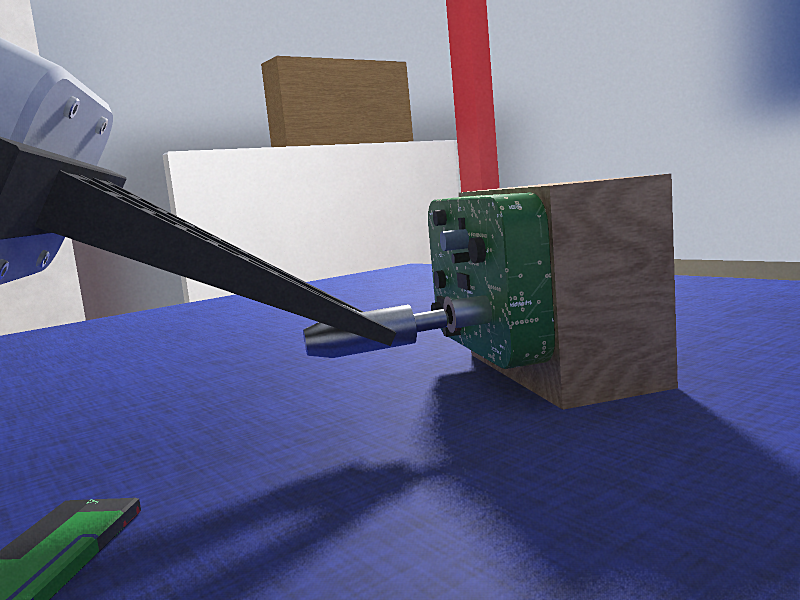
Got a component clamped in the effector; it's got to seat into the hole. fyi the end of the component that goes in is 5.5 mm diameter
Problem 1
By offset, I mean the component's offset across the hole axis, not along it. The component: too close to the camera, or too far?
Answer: Too close
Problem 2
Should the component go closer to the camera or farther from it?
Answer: Farther
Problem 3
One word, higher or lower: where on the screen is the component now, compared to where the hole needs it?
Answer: lower
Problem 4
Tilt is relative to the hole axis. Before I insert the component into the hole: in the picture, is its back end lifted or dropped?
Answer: Dropped
